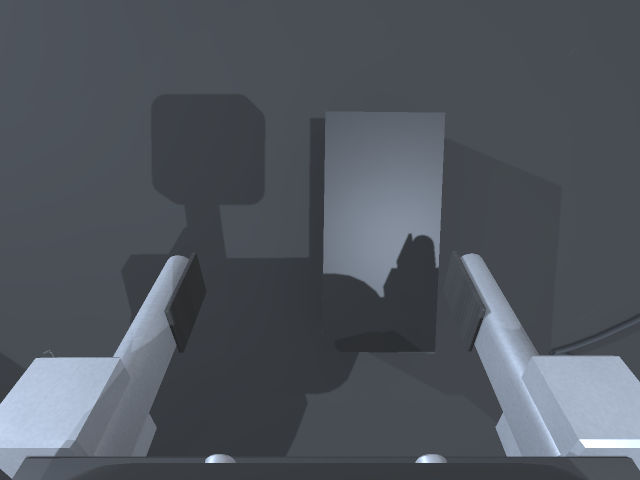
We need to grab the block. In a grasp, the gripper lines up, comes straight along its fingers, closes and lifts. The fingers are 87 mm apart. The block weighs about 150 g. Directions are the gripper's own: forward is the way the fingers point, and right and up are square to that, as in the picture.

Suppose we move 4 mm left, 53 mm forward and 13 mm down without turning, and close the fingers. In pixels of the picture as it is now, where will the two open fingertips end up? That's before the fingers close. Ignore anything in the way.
[228, 224] and [403, 223]

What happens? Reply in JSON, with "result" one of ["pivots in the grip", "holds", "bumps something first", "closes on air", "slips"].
{"result": "bumps something first"}

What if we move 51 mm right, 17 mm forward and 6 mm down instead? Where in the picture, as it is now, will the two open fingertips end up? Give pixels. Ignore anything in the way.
[342, 256] and [559, 254]

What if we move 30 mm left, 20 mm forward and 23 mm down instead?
[157, 283] and [355, 282]

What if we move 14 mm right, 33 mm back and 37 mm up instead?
[188, 239] and [584, 236]

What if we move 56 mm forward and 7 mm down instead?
[235, 209] and [412, 208]

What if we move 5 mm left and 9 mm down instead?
[194, 290] and [429, 289]
